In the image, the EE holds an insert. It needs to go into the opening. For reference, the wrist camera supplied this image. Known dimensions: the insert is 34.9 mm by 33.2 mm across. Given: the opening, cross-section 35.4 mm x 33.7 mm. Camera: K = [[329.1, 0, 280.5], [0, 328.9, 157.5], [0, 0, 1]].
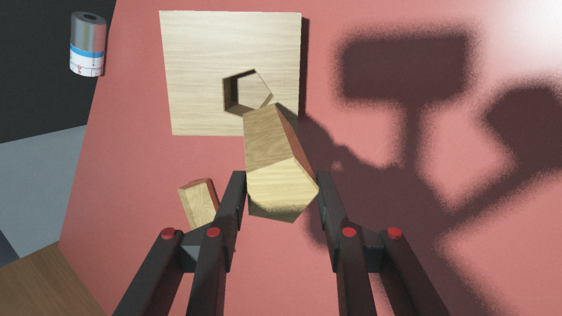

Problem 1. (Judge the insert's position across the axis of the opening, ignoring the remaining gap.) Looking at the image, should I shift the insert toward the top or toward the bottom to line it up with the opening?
Shift it toward the top of the image.
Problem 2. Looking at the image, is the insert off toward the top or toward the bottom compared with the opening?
It's off toward the bottom of the image.
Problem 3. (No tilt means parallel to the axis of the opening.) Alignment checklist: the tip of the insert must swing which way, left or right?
right
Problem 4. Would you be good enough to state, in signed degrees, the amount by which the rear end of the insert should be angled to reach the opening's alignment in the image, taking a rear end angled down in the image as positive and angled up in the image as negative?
-4°
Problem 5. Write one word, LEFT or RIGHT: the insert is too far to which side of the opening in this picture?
RIGHT
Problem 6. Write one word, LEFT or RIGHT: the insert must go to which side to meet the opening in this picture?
LEFT
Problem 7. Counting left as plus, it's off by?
-13.5 mm
